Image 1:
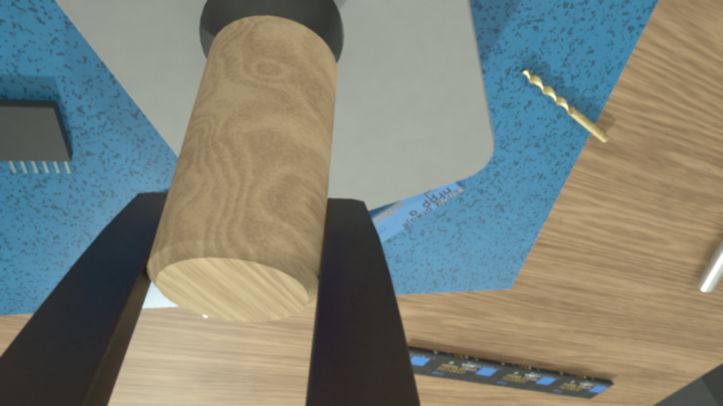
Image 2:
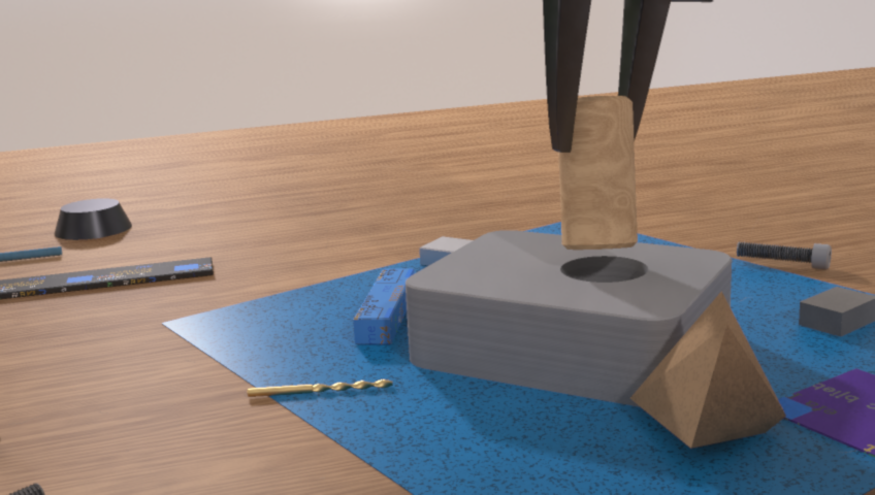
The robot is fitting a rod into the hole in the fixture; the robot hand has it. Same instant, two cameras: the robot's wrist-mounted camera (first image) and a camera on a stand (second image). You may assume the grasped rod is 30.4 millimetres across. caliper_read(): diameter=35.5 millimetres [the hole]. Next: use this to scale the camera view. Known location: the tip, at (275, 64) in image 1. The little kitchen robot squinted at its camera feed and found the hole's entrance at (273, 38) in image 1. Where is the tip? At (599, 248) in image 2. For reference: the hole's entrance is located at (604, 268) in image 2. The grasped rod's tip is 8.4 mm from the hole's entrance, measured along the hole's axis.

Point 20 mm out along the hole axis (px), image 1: (275, 82)
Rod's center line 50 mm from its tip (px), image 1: (242, 243)
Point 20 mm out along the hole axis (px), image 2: (603, 221)
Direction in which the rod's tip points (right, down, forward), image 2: [0.04, 1.00, 0.03]
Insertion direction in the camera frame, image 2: [0.05, 0.96, 0.28]
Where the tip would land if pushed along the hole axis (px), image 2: (599, 267)
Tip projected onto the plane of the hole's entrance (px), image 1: (274, 47)

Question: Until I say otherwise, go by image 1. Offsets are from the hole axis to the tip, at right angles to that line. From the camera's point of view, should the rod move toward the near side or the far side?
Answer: Toward the near side.

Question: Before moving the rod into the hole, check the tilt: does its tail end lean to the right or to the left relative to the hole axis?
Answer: Left

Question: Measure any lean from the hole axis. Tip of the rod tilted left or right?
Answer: Right

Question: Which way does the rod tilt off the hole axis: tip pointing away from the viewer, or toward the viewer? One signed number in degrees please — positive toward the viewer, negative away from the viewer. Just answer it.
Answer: 11

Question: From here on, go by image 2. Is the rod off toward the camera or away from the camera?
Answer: away from the camera
